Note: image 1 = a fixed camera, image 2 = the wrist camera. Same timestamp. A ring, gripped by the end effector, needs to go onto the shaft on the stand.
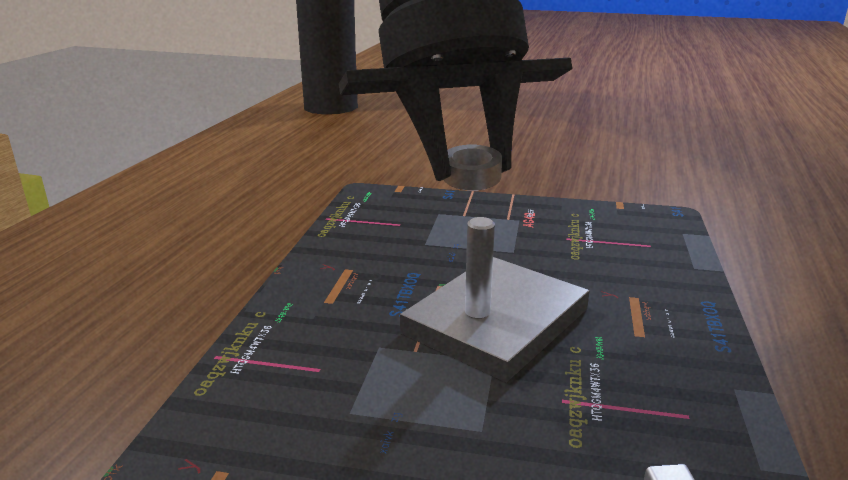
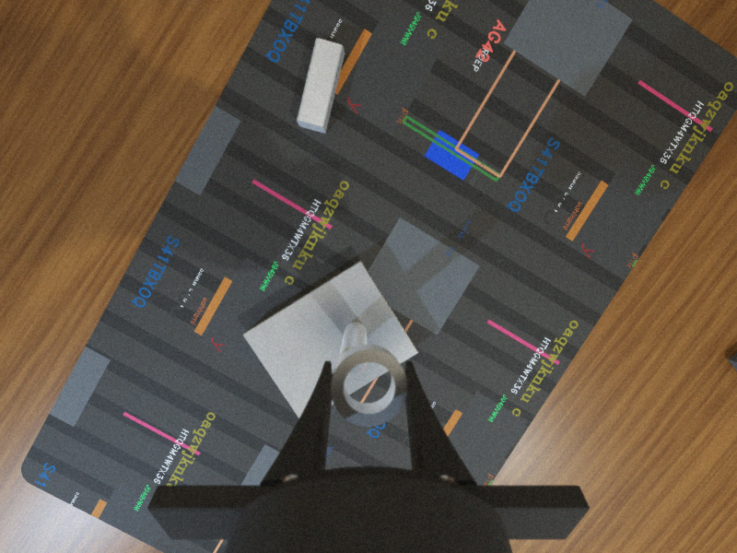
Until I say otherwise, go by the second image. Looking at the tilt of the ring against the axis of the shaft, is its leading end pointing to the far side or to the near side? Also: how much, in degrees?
5° to the far side

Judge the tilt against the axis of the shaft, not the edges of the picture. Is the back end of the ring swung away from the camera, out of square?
No

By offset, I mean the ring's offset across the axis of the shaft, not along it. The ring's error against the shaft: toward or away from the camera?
Toward

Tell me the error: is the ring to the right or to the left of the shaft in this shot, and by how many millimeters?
To the right, 6 millimeters

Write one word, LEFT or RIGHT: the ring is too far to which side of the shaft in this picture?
RIGHT
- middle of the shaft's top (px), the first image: [481, 221]
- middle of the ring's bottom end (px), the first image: [471, 177]
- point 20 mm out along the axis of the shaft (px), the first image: [482, 183]
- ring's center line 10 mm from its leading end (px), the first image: [472, 157]
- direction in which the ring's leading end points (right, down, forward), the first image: [0.02, 0.85, 0.53]
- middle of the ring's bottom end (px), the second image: [367, 379]
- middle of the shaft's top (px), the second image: [352, 361]
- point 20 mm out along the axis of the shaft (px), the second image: [351, 378]
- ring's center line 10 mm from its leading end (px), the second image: [369, 387]
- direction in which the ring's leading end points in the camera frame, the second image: [-0.07, 0.00, 1.00]
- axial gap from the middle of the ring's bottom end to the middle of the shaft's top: 24 mm
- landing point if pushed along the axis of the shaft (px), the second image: [366, 358]
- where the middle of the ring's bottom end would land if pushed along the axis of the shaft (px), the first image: [470, 224]
